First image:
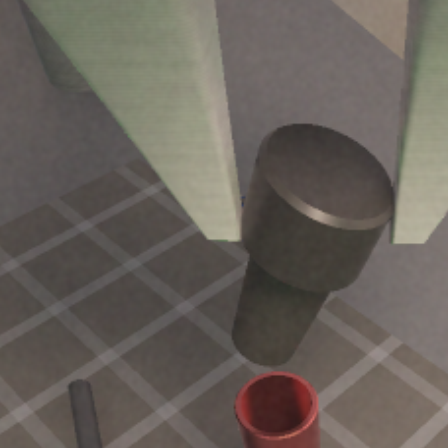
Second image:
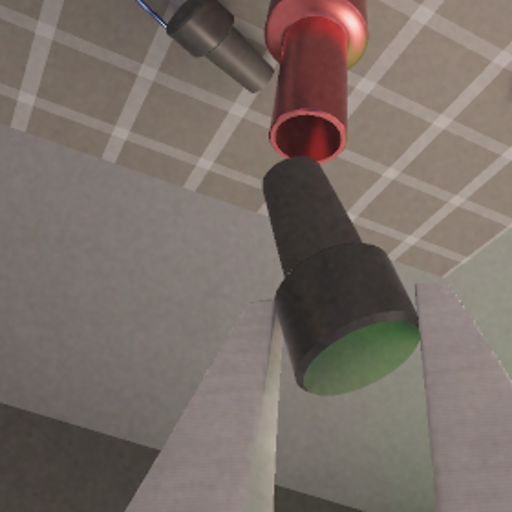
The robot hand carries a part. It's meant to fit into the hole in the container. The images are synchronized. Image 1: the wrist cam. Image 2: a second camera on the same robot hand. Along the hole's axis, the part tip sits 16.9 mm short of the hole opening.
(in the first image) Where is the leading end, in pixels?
(264, 339)
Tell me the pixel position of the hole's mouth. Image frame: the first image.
(276, 402)
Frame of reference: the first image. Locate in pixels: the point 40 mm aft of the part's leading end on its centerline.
(326, 185)
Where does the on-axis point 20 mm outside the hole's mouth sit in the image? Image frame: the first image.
(267, 345)
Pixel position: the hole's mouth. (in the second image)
(308, 139)
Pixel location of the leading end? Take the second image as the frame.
(292, 179)
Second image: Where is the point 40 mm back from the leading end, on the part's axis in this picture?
(357, 343)
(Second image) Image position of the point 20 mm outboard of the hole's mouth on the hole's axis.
(303, 202)
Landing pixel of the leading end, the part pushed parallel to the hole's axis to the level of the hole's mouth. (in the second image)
(297, 127)
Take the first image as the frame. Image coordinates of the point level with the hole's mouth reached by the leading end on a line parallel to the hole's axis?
(271, 387)
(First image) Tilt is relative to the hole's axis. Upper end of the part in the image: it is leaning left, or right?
right
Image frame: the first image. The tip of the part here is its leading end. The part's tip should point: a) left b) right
b
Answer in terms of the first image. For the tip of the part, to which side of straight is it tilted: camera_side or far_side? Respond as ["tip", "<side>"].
["tip", "far_side"]
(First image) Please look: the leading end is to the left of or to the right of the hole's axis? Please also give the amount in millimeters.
Left, 0.6 mm
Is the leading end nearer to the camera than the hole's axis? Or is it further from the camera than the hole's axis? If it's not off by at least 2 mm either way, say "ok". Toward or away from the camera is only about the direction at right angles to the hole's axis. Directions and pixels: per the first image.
Further
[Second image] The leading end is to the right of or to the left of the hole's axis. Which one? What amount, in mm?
Left, 2.8 mm
